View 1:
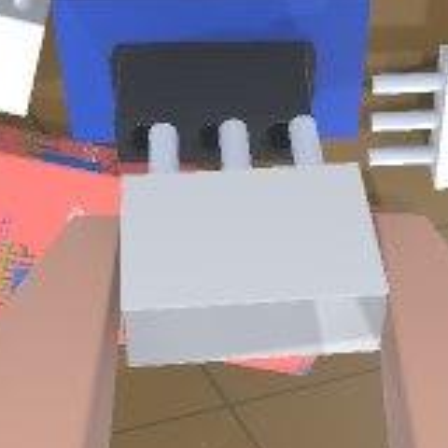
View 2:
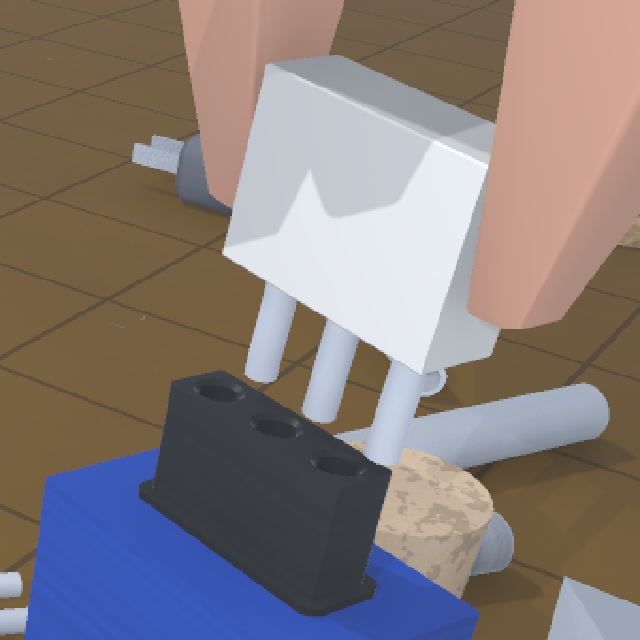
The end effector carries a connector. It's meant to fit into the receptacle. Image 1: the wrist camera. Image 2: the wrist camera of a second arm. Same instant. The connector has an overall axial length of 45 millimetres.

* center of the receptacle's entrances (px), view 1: (213, 139)
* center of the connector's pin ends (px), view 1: (232, 130)
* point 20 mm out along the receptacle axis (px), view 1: (213, 218)
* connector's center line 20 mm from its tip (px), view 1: (242, 210)
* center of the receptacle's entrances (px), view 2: (276, 424)
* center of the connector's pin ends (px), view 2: (318, 413)
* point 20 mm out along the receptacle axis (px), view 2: (305, 294)
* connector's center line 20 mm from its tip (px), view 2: (355, 285)
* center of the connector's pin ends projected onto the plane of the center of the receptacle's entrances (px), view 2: (314, 429)
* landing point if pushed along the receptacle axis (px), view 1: (232, 120)

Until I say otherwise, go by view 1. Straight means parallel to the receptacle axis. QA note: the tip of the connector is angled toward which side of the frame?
Left

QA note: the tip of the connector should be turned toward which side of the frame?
Right

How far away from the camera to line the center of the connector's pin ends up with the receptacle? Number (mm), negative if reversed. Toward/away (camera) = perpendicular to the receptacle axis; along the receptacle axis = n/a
4.2

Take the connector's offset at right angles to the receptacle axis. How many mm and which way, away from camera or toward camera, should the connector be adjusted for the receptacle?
4.2 mm away from the camera.

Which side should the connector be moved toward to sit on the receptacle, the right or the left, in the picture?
left

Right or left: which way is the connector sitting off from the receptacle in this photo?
right
